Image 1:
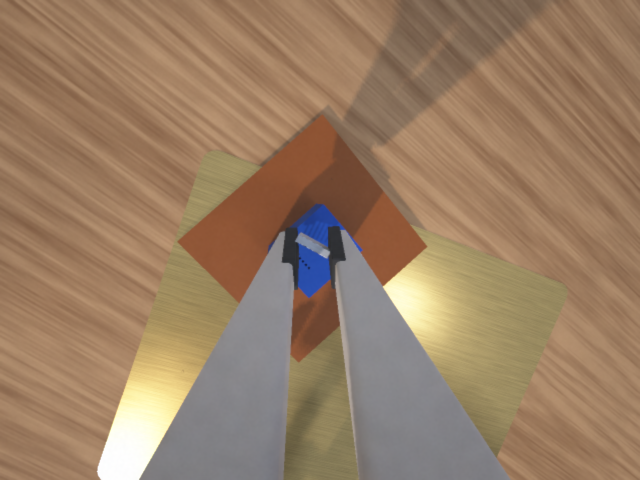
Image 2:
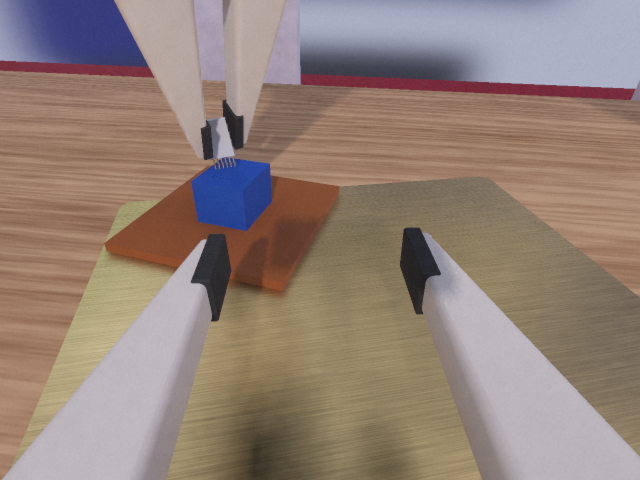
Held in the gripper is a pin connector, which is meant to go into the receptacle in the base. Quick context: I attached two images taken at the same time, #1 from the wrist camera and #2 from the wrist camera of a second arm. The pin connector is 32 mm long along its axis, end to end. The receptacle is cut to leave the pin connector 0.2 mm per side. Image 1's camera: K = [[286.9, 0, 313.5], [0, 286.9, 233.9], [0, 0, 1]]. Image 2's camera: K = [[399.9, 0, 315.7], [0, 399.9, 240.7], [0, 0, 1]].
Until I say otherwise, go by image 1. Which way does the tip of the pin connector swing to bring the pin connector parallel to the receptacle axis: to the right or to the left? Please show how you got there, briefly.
Tip at (312, 241)
30 mm back along its center line: (313, 246)
If it were straight, that would be at (321, 251)
The difference has a component of 8.6 px to the left
At about 2.19 px/mm, that's 8.6 / 2.19 = 3.9 mm
Its back end leans asin(3.9 / 30) = 7° that way, so its tip points to the right
Answer: left
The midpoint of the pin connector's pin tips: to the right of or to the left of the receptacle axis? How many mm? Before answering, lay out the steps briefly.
Tip at (312, 241), receptacle at (301, 259)
Gap along the axis ≈ 1.2 mm
Pushed straight in, it lands at (312, 241)
Its miss has a component of 11.2 px to the right
Scale that way ≈ 1.78 px/mm
Offset = 11.2 / 1.78 = 6.3 mm
Answer: right, 6.3 mm
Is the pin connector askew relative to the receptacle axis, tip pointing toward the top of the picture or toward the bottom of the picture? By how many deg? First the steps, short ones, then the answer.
Tip at (312, 241)
30 mm back along its center line: (313, 246)
If it were straight, that would be at (321, 251)
The difference has a component of 5.1 px toward the top of the picture
At about 2.19 px/mm, that's 5.1 / 2.19 = 2.3 mm
Its back end leans asin(2.3 / 30) = 4° that way, so its tip points toward the bottom of the picture
Answer: down, 4 deg
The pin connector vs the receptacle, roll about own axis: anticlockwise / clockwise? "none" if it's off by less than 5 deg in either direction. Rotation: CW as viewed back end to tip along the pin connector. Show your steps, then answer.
Across its tip, its midline runs from (302, 235) to (323, 247)
Matched to the receptacle, that would run from (304, 232) to (320, 250)
So it's rolled about 20° anticlockwise
Answer: anticlockwise
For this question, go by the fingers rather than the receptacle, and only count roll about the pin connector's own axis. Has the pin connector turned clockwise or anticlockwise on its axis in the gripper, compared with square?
clockwise
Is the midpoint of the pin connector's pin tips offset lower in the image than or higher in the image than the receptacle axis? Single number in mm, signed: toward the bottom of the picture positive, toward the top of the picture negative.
-10.3
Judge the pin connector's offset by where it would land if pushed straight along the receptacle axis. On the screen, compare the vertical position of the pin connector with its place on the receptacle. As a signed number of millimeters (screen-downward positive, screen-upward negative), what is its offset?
-10.3 mm
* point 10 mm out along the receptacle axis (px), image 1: (303, 263)
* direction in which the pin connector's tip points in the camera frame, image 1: [0.00, -0.04, 1.00]
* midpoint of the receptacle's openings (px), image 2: (222, 177)
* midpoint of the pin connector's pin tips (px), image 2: (225, 167)
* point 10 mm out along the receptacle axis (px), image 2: (220, 162)
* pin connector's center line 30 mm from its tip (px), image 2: (212, 122)
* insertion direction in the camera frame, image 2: [-0.02, 0.83, 0.56]
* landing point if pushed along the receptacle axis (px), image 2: (225, 169)
